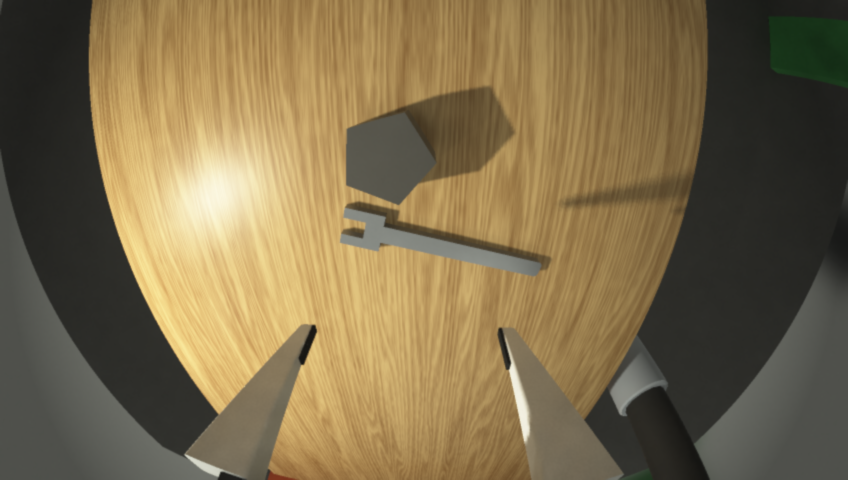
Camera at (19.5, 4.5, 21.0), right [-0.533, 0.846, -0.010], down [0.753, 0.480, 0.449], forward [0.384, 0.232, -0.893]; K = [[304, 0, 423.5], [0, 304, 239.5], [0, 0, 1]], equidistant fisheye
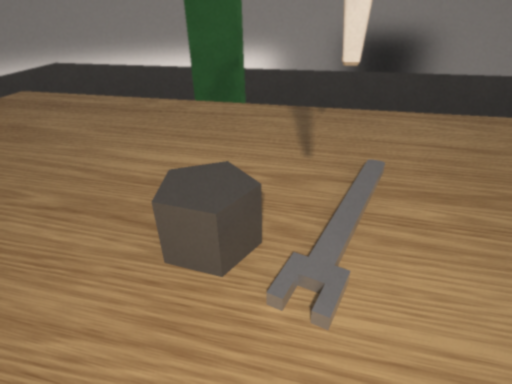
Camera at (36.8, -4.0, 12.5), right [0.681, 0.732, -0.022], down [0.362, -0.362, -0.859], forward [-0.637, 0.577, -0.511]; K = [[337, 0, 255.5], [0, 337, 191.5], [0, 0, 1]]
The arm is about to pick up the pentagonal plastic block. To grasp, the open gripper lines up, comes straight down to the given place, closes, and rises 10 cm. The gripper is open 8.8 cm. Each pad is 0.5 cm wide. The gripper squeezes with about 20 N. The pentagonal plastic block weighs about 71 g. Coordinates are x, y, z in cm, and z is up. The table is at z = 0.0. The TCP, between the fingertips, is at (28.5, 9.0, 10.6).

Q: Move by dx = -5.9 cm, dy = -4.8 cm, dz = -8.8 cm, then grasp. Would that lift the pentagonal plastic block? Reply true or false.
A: true

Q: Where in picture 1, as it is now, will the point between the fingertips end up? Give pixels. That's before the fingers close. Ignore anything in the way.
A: (396, 138)

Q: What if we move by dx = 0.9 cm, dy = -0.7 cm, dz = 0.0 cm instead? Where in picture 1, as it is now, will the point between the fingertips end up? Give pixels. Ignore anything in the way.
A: (383, 336)

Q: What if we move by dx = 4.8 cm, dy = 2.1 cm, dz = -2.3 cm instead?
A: (398, 364)

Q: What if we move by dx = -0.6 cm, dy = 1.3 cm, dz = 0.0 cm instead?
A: (435, 334)
